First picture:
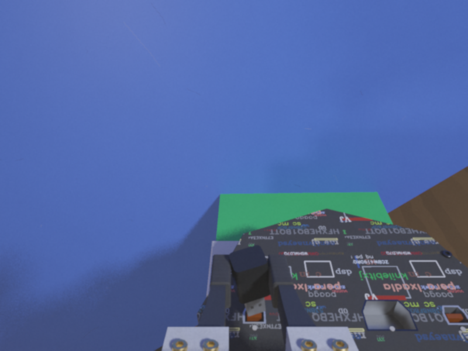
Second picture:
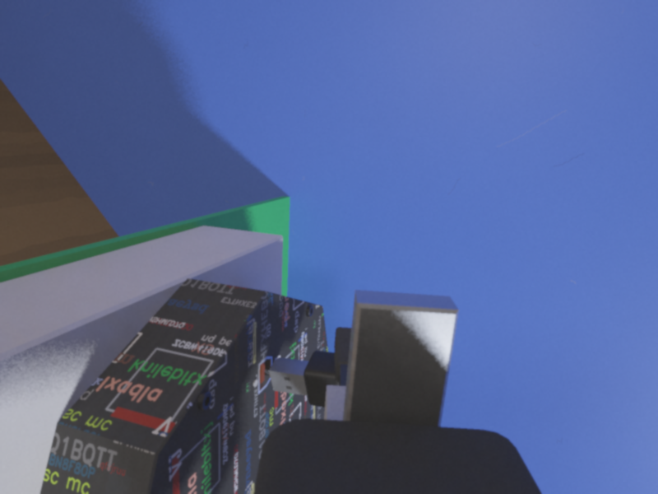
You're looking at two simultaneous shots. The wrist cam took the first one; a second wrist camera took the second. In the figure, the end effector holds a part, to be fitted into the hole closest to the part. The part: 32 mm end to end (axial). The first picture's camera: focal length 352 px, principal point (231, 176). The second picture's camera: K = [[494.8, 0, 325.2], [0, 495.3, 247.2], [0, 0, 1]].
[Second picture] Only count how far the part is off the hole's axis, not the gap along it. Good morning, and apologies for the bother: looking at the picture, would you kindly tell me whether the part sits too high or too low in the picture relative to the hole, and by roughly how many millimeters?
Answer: Too high, by 1 mm
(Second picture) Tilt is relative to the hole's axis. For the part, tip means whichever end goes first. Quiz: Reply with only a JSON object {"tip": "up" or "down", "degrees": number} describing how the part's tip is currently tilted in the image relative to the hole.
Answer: {"tip": "down", "degrees": 4}
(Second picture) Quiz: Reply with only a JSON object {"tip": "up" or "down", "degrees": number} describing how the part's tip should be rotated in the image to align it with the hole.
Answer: {"tip": "up", "degrees": 4}
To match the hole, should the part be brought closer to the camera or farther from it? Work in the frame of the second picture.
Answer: Closer
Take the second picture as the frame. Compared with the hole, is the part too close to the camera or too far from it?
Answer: Too far
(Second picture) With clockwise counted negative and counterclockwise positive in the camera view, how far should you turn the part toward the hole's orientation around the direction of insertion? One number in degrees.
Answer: -18°
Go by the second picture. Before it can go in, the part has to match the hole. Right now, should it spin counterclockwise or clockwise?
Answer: clockwise
